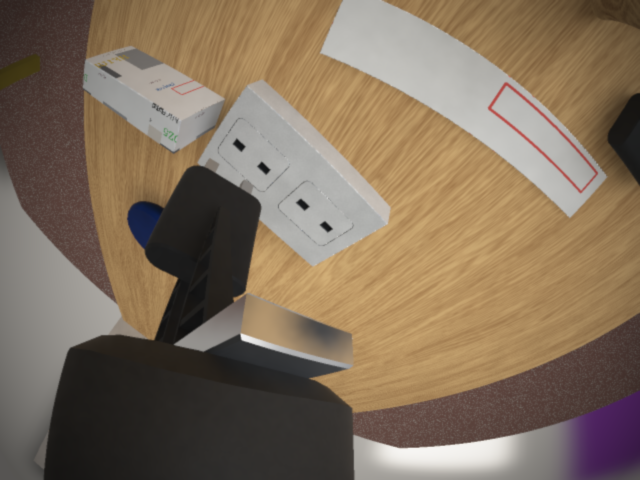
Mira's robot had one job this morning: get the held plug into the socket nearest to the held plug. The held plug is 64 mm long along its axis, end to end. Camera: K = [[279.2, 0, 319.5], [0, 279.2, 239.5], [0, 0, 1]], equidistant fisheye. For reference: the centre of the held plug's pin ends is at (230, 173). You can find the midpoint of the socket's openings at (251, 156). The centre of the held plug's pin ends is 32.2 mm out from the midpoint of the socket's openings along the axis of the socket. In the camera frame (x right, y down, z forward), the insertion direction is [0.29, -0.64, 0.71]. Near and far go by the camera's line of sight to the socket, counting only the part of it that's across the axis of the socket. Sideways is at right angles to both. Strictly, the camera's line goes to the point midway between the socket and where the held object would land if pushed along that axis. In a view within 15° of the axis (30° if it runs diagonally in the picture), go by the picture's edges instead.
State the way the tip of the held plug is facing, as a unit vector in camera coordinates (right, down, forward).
[0.00, -0.76, 0.65]
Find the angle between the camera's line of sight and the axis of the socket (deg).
39°
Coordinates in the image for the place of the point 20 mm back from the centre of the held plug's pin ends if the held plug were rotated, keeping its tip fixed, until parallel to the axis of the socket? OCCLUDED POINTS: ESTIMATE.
(209, 193)
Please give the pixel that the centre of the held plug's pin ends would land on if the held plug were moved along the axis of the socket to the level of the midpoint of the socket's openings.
(258, 149)
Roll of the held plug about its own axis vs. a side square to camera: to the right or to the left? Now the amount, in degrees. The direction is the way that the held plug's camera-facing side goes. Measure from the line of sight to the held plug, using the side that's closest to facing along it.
Right, 13°
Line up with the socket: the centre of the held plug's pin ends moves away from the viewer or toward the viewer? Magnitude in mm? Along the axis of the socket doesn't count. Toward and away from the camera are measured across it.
Away, 7.8 mm
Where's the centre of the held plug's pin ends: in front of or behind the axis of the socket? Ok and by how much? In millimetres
In front, 7.8 mm
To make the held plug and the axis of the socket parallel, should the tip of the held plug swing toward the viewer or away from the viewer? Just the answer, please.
Toward
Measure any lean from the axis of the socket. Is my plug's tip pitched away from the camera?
Yes.
